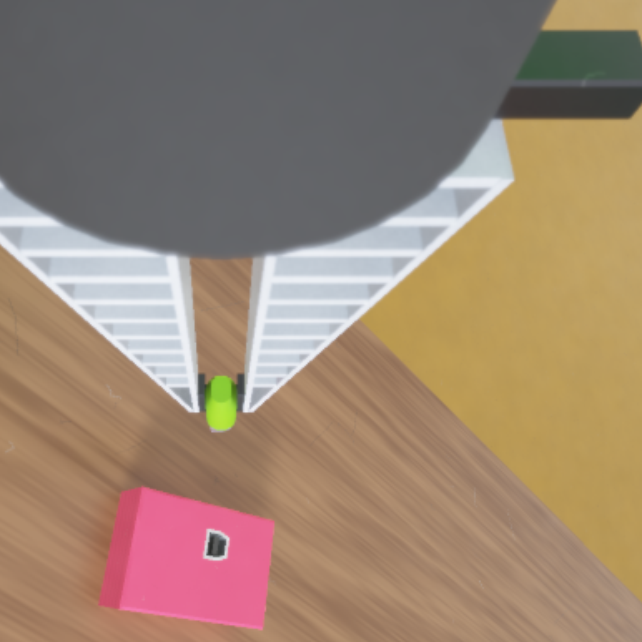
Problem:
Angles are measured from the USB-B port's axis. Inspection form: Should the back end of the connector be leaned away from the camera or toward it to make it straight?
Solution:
The back end should be leaned 31° away from the camera.
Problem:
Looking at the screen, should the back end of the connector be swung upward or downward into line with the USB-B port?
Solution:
downward
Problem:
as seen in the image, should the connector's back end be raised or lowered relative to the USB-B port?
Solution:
it should be lowered.
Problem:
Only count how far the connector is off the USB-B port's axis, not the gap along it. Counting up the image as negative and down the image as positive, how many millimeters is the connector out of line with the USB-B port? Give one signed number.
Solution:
-43.3 mm
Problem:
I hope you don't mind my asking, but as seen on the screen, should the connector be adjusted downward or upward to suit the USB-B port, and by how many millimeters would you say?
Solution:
Downward, 43.3 mm
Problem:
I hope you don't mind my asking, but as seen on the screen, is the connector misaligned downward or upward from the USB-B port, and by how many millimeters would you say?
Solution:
Upward, 43.3 mm
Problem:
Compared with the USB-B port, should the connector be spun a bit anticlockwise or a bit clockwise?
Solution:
clockwise
